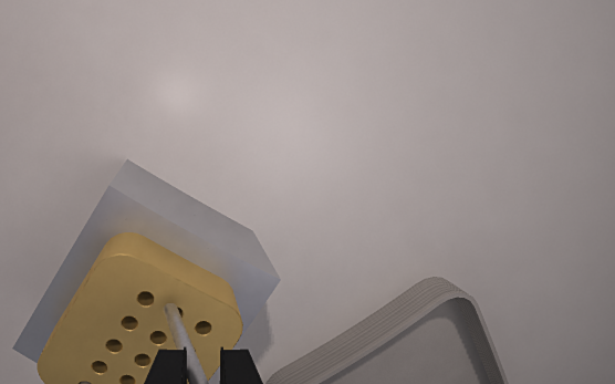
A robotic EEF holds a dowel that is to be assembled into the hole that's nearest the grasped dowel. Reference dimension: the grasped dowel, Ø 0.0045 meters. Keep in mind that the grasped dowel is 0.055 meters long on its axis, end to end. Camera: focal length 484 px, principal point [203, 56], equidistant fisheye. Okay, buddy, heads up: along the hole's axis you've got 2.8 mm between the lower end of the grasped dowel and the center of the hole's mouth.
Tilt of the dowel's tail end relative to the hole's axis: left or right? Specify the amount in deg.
right, 10.2°
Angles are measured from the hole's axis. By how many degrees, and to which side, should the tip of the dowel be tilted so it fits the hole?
10.2° to the right
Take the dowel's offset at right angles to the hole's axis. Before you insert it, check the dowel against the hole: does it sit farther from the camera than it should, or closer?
Closer
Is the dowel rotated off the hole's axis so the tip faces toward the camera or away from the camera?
toward
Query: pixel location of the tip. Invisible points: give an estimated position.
[170, 309]
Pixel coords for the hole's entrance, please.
[174, 314]
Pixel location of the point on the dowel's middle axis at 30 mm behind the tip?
[190, 362]
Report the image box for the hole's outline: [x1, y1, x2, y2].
[166, 307, 182, 321]
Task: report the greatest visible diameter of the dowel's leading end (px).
14 px
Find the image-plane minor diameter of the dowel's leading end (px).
12 px
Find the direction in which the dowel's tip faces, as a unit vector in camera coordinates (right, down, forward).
[-0.23, 0.00, 0.97]
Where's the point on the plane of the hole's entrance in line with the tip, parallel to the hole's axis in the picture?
[170, 305]
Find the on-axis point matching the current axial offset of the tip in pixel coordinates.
[174, 318]
